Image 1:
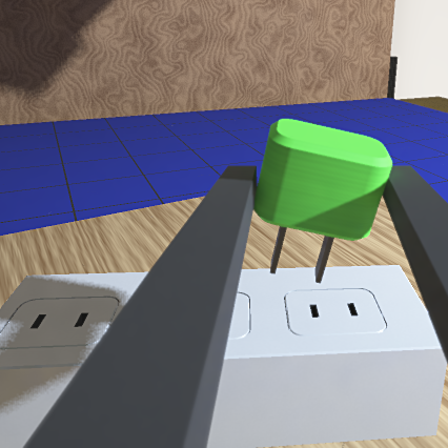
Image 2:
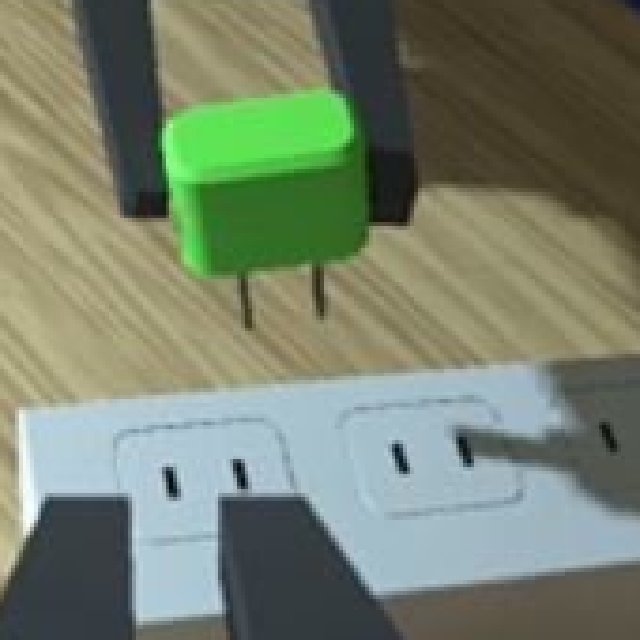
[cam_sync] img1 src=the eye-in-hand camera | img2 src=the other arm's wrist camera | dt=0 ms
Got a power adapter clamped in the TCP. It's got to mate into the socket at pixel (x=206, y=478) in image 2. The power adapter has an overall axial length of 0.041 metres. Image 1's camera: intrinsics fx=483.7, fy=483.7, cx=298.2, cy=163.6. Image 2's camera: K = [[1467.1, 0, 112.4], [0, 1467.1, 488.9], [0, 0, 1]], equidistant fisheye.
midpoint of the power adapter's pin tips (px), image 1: [295, 272]
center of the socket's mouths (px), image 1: [333, 310]
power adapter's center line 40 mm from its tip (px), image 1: [331, 139]
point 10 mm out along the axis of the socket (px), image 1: [335, 283]
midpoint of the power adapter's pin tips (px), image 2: [284, 312]
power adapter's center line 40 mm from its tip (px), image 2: [261, 131]
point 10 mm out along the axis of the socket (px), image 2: [211, 444]
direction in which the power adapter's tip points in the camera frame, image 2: [0.17, 0.62, 0.77]
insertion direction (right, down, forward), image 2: [-0.03, 0.58, 0.81]
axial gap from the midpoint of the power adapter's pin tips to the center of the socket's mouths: 24.1 mm
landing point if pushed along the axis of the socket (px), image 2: [268, 400]
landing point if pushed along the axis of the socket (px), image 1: [292, 345]

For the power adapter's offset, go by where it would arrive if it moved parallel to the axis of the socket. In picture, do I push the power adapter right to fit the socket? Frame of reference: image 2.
No

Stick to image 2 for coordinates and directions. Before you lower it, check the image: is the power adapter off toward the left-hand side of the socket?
No

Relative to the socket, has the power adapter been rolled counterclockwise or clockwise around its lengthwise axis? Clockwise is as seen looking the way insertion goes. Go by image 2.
clockwise

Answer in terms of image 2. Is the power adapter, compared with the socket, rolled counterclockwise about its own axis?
no

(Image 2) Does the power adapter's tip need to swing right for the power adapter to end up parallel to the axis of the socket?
no

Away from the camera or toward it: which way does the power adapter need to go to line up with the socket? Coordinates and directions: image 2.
toward
